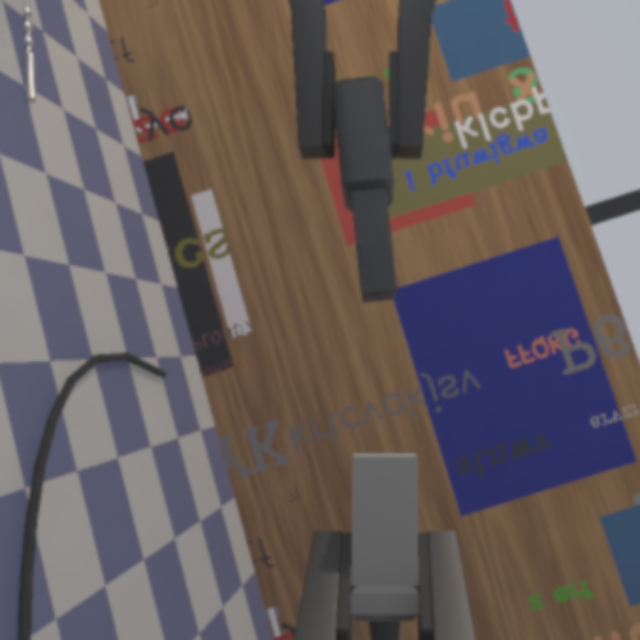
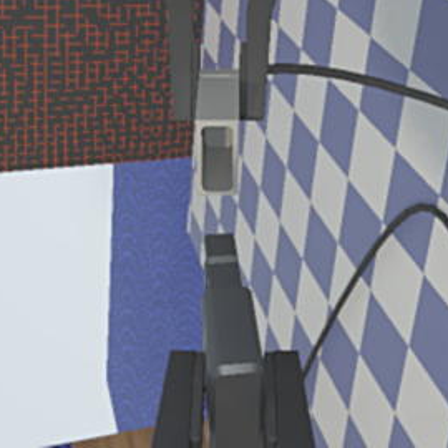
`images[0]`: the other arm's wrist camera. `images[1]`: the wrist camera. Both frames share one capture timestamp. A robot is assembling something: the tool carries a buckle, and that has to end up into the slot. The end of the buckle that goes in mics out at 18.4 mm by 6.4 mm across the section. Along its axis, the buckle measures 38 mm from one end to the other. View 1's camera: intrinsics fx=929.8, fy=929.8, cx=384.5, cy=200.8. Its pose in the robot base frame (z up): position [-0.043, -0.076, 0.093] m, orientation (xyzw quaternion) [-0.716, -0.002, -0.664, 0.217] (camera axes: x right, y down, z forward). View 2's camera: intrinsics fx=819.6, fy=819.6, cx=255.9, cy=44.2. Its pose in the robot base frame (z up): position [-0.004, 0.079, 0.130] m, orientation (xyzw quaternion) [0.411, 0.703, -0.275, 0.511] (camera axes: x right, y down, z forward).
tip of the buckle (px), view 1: (379, 296)
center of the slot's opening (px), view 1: (384, 455)
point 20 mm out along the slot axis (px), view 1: (384, 335)
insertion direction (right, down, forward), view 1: [0.00, 0.96, -0.29]
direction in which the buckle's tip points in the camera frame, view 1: [0.11, 0.97, -0.22]
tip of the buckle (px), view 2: (219, 265)
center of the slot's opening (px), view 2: (217, 159)
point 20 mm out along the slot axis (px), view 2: (214, 217)
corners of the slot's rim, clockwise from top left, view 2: (201, 125), (233, 126), (232, 191), (202, 191)
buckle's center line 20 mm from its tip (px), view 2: (227, 336)
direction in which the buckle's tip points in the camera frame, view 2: [-0.12, -0.43, 0.89]
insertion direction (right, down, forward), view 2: [-0.02, -0.50, 0.87]
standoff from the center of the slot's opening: 28.1 mm
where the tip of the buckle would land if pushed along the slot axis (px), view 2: (221, 179)
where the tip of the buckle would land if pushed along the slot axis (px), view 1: (378, 456)

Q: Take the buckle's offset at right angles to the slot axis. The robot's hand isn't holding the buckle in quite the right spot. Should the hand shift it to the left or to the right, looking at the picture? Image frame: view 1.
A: It should shift it to the right.

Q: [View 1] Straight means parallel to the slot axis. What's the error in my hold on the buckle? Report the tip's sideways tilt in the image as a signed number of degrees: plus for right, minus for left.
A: 6°

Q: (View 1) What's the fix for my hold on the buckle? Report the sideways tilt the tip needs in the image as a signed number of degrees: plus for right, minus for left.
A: -6°

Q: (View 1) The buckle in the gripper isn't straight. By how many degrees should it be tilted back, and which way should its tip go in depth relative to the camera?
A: 4°, tip toward the camera

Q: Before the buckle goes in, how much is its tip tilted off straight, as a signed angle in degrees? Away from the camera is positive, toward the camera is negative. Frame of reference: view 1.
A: +4°

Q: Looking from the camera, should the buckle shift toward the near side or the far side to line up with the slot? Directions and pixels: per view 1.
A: Near side

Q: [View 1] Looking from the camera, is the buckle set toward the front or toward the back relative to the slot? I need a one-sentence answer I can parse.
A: It is set toward the back.

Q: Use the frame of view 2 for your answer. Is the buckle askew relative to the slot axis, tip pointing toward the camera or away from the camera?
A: away
